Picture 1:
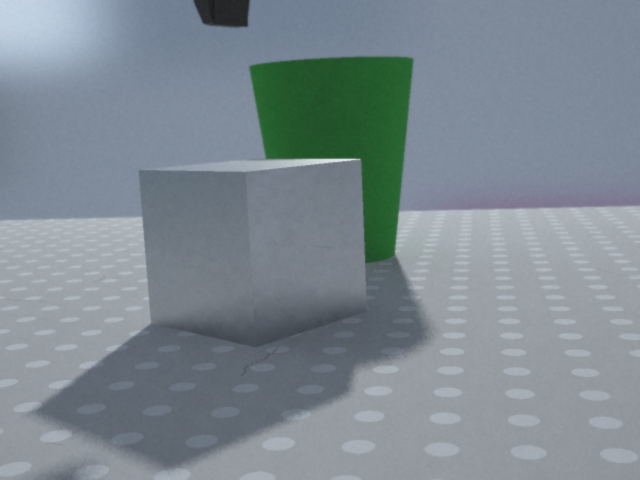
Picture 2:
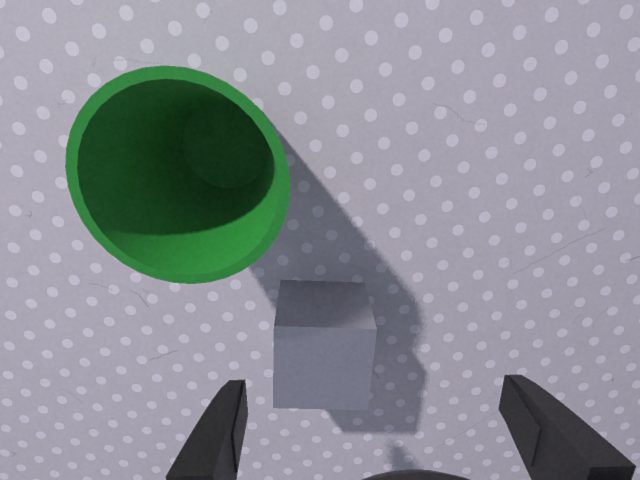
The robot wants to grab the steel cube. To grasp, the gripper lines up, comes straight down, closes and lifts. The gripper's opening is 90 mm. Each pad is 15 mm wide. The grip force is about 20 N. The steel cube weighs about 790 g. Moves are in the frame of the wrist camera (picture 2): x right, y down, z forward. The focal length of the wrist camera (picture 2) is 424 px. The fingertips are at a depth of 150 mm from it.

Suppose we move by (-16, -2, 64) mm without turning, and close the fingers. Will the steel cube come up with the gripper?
Yes

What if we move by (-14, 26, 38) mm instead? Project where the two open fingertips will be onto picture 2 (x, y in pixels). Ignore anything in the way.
(231, 423) and (434, 419)

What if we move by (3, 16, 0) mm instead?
(254, 442) and (508, 436)

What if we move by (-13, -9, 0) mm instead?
(211, 370) and (465, 366)

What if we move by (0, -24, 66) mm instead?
(269, 302) and (445, 299)
